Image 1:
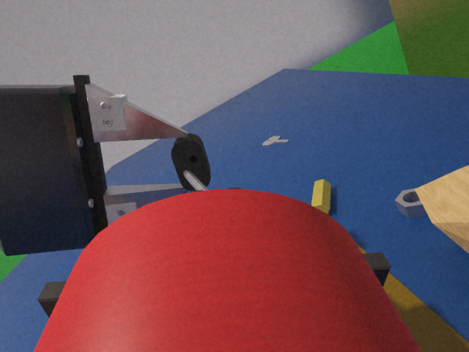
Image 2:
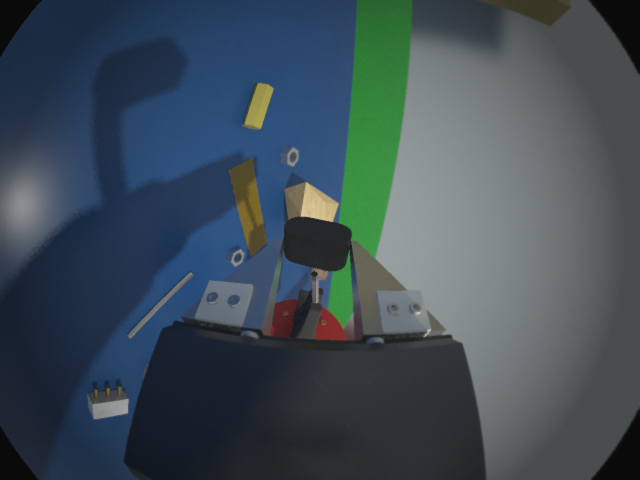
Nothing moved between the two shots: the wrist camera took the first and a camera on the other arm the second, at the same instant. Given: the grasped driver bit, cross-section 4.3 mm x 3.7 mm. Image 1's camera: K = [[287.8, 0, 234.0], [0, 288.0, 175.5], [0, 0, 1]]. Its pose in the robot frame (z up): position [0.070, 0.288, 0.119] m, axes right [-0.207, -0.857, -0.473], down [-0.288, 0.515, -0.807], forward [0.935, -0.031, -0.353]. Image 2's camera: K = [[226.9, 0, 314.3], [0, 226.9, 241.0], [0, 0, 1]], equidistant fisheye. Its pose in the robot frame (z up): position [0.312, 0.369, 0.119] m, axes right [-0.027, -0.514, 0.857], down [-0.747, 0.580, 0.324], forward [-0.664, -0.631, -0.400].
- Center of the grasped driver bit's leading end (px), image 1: [186, 173]
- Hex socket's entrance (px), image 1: [193, 159]
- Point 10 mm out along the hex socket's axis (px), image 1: [193, 165]
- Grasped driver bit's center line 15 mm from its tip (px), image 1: [194, 181]
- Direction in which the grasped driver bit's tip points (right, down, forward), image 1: [-0.40, -0.29, 0.87]
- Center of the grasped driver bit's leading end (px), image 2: [314, 273]
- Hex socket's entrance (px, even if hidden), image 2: [324, 254]
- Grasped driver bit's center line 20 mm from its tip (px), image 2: [314, 289]
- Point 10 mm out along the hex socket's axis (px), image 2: [322, 269]
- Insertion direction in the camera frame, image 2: [0.06, -0.82, -0.57]
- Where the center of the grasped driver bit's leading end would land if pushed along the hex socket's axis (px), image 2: [315, 258]
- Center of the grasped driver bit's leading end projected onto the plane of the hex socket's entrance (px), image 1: [188, 166]
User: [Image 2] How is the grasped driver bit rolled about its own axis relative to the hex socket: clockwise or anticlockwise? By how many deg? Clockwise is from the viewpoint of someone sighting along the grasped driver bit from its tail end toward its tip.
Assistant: Can't tell exactly from this view: somewhere between 32° clockwise and 1° clockwise. A closer look or another angle would help.
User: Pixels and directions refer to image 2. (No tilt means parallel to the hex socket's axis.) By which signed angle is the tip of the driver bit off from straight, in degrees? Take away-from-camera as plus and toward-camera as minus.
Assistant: -19°
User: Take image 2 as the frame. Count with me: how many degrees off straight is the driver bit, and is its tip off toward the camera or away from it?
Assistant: 19 degrees, toward the camera.
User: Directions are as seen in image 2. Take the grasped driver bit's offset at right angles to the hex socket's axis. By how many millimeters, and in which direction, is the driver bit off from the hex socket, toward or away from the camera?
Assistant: 4 mm toward the camera
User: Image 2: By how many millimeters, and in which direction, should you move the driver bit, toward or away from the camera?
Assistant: 4 mm away from the camera
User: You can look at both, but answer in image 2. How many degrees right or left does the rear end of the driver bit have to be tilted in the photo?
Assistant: 3° left.
